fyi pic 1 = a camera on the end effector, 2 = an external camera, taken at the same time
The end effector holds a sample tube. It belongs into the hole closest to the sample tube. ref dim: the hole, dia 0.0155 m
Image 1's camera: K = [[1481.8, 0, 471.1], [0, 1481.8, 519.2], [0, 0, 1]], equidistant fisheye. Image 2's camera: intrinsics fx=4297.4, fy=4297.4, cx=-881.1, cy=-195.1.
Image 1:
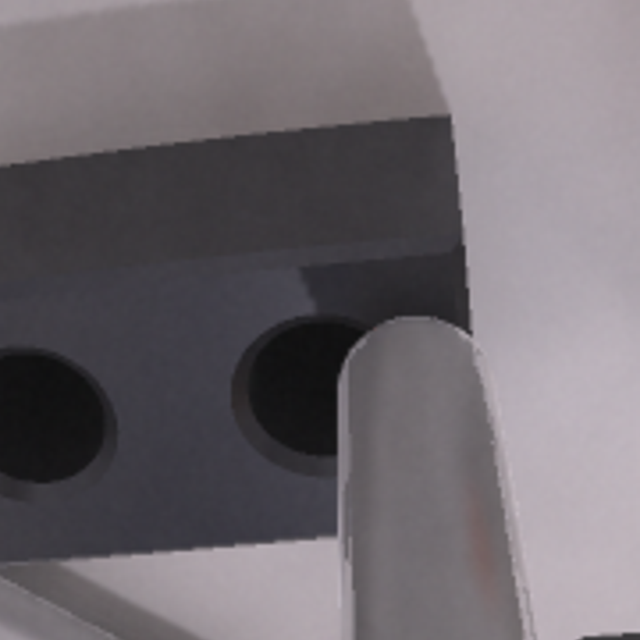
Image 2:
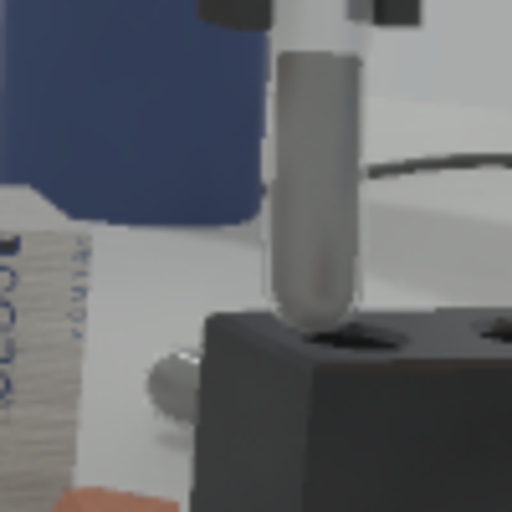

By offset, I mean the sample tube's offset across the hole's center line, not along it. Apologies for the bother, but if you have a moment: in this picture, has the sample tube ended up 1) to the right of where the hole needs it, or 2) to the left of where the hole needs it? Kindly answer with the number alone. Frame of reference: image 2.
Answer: 2
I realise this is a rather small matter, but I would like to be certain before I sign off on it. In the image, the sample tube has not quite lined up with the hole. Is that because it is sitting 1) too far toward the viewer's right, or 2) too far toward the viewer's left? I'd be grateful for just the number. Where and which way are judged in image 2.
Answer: 2
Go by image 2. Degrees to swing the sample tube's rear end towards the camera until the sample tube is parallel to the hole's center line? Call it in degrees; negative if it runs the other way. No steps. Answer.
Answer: 1.7
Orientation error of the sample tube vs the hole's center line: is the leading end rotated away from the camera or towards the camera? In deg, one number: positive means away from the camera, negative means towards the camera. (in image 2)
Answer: -1.7
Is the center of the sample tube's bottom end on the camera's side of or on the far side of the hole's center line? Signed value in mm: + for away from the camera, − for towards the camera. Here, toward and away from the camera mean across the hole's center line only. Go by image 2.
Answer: -9
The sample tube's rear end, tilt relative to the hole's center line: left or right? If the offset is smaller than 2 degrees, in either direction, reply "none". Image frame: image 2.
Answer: Left
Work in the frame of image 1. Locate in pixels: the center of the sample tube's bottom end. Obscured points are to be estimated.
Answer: [413, 356]
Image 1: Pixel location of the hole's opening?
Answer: [323, 398]
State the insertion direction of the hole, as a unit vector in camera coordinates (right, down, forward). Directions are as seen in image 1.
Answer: [-0.04, -0.55, 0.83]
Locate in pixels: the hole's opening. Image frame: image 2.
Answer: [351, 335]
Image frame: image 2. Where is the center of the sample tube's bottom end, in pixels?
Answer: [312, 332]
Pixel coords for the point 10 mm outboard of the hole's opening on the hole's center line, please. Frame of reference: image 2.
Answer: [356, 271]
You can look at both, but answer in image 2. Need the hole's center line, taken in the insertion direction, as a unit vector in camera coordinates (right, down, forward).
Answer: [-0.05, 0.99, 0.12]
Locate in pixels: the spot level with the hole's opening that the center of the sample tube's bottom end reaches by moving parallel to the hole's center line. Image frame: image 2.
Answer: [311, 344]
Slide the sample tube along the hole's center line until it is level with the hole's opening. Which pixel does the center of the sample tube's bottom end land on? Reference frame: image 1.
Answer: [413, 347]
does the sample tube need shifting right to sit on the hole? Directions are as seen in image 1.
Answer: no
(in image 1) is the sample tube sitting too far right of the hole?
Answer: yes
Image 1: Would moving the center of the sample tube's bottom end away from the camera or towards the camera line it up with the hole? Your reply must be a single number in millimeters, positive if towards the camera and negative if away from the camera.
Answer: -6
